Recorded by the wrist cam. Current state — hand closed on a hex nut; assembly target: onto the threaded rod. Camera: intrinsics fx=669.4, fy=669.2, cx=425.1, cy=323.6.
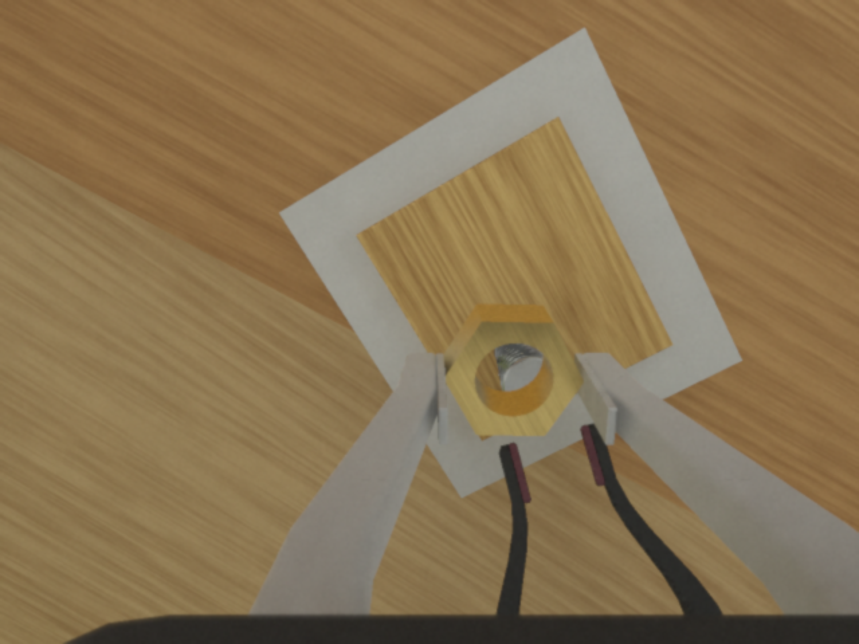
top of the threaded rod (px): (532, 385)
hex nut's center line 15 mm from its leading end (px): (513, 377)
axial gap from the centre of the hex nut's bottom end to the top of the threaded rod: 22 mm
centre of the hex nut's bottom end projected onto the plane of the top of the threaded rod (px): (500, 333)
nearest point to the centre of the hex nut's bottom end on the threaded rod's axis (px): (542, 415)

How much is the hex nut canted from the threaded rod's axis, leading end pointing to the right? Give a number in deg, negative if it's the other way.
-1

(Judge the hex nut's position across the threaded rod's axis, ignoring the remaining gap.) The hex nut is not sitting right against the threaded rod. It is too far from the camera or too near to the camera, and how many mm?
Too near to the camera, by 20 mm.

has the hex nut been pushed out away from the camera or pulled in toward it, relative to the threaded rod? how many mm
pulled in toward the camera, 20 mm
